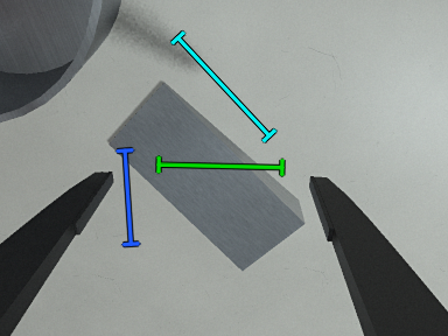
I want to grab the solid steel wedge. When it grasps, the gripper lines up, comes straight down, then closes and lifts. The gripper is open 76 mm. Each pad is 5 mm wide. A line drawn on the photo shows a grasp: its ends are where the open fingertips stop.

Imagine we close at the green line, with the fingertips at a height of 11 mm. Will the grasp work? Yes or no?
No
